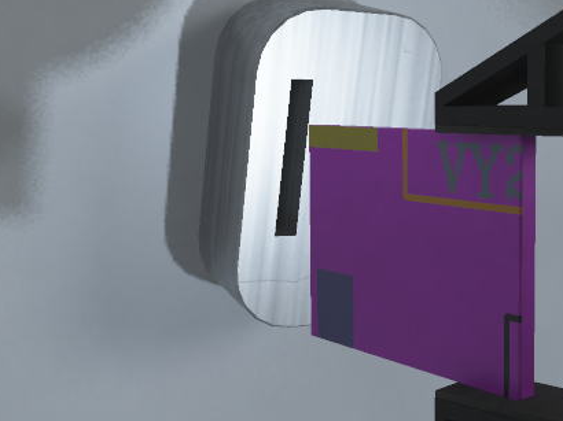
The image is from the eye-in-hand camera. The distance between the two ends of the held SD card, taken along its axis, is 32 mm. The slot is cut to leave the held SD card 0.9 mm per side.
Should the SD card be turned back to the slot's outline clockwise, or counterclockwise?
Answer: clockwise
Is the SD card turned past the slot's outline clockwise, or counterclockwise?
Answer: counterclockwise
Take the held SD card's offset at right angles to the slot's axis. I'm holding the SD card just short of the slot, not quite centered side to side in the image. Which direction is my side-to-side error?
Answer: Leftward.
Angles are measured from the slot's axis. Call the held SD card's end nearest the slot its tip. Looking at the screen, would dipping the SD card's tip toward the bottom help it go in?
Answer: No
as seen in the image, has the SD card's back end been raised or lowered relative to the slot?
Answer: it's been raised.
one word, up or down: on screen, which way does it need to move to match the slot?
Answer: down
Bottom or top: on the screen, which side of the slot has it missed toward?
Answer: top
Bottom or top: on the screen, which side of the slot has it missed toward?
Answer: top
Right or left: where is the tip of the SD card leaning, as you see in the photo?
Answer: left
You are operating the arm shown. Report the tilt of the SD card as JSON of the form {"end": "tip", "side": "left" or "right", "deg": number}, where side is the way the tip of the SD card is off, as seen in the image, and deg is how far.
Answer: {"end": "tip", "side": "left", "deg": 11.2}
